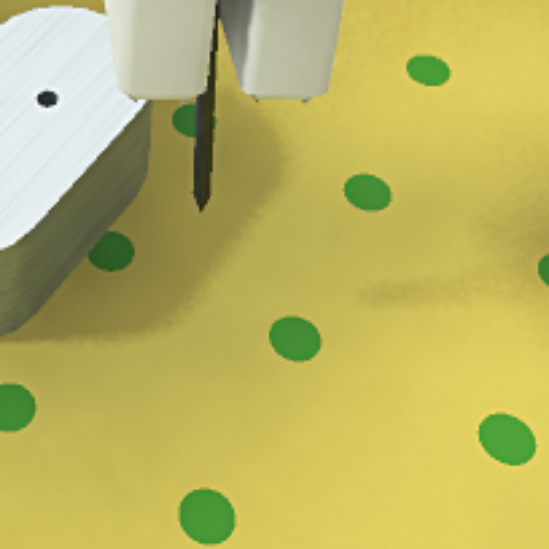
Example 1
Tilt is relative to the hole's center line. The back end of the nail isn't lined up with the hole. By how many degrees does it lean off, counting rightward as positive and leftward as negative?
-3°
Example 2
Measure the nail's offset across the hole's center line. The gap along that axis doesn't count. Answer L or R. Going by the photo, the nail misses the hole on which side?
R
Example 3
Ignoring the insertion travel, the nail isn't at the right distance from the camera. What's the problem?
It's too close to the camera.
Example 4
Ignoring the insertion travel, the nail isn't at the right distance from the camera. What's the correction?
Move it farther from the camera.
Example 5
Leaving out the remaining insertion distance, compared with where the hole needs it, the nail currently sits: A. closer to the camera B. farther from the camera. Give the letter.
A
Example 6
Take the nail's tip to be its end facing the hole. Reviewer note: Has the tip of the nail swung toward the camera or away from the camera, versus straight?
The tip has swung 4° toward the camera.
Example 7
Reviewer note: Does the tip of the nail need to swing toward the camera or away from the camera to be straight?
The tip needs to swing 4° away from the camera.
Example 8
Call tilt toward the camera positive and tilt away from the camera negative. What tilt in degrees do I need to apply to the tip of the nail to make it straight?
-4°
